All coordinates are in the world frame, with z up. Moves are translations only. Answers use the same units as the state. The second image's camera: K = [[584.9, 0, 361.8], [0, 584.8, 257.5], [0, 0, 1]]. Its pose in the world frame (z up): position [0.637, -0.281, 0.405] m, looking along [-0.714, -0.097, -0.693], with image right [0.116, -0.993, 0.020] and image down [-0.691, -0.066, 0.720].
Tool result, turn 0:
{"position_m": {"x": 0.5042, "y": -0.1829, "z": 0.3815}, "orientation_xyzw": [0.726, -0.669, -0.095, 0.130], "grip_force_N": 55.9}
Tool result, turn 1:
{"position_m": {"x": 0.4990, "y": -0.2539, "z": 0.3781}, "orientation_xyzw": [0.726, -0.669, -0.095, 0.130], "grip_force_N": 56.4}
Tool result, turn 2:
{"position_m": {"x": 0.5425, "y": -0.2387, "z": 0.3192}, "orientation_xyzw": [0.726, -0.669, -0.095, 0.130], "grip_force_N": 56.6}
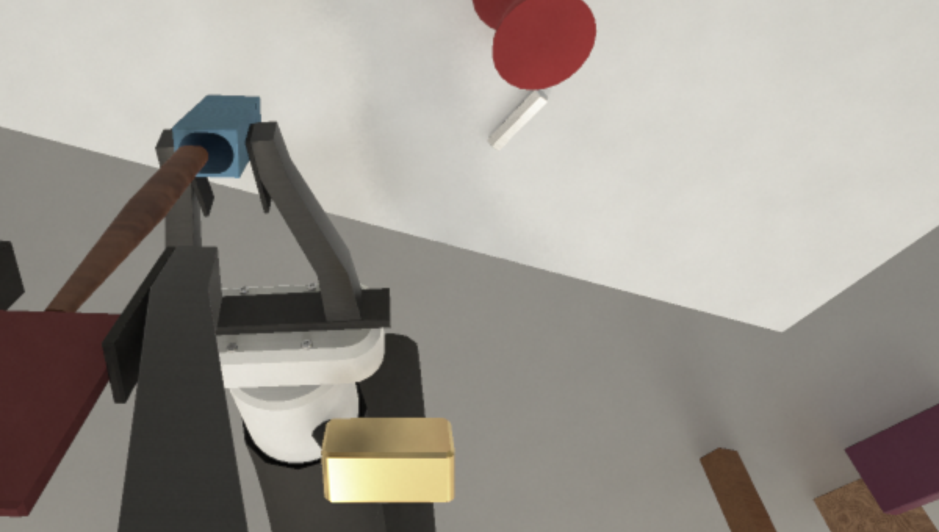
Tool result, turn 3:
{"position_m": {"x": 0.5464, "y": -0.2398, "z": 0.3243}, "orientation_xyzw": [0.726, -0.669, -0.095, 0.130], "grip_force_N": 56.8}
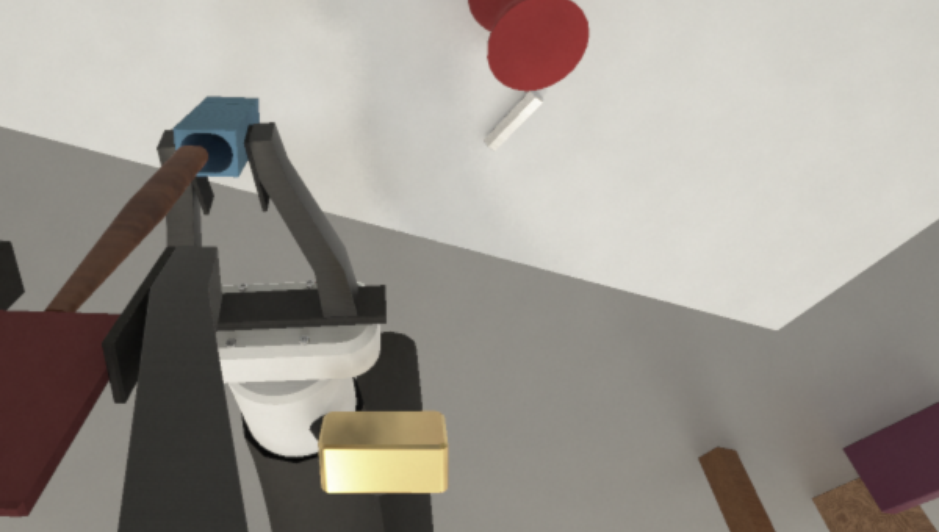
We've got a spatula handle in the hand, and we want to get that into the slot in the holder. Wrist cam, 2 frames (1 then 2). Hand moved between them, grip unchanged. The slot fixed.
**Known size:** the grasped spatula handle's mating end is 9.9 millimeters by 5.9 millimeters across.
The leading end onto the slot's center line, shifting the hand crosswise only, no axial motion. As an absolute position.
{"x": 0.5437, "y": -0.2413, "z": 0.3253}
